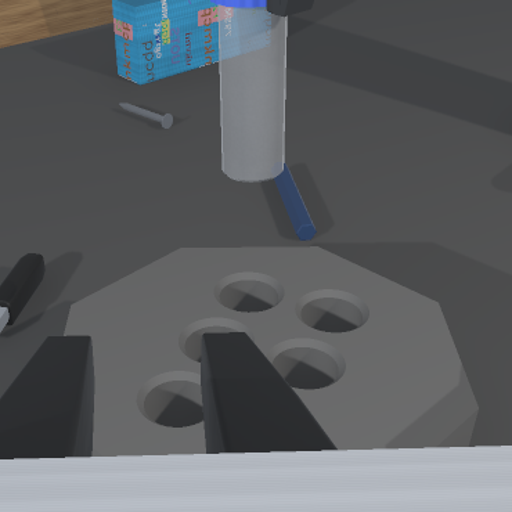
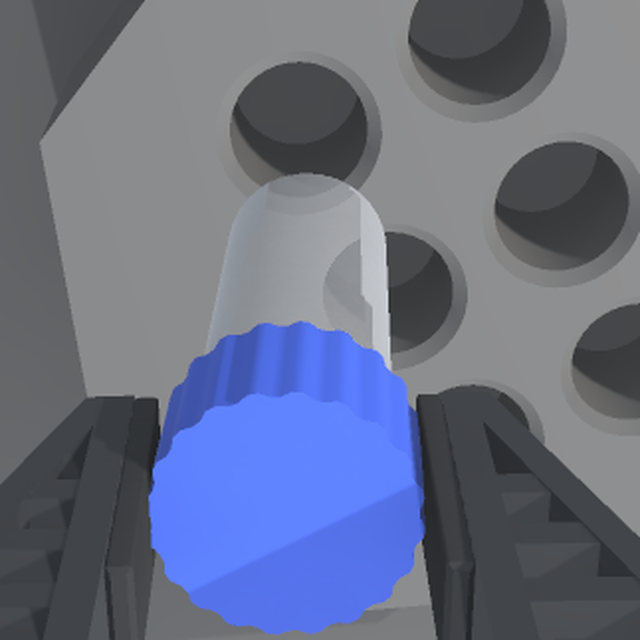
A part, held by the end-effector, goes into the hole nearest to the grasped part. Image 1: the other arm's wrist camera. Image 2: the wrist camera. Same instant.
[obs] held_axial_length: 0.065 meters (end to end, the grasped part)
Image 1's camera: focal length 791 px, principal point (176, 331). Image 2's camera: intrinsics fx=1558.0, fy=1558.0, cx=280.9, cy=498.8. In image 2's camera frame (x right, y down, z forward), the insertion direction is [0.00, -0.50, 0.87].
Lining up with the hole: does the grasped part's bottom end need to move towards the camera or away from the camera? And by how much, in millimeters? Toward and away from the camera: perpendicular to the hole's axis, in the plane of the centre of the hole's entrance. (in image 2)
towards, 0.1 mm
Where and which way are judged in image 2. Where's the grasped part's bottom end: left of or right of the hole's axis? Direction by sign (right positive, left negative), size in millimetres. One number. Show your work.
Tip at (307, 247), hole at (298, 135)
Gap along the axis ≈ 45.3 mm
Pushed straight in, it lands at (302, 135)
Its miss has a component of 3.4 px right
Scale that way ≈ 6.91 px/mm
Offset = 3.4 / 6.91 = 0.5 mm
So: 0.5
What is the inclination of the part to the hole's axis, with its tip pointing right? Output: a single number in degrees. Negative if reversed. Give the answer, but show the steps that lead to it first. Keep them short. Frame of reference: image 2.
Tip at (307, 247)
50 mm back along its center line: (291, 438)
If it were straight, that would be at (316, 441)
The difference has a component of 24.7 px left
At about 10.91 px/mm, that's 24.7 / 10.91 = 2.3 mm
Its tail end leans asin(2.3 / 50) = 3° that way, so its tip points right
So: 3
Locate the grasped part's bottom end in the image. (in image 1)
(252, 170)
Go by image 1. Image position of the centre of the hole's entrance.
(248, 291)
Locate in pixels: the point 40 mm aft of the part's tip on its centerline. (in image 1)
(252, 35)
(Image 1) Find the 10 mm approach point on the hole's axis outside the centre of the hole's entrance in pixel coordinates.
(249, 266)
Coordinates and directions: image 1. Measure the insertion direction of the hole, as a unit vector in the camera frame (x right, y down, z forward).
[0.04, 0.79, 0.61]
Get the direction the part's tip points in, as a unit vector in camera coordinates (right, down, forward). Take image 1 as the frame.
[0.06, 0.81, 0.58]
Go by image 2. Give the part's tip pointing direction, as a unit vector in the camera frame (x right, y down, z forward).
[0.04, -0.49, 0.87]
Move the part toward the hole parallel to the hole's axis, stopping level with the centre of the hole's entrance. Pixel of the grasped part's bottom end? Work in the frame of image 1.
(249, 292)
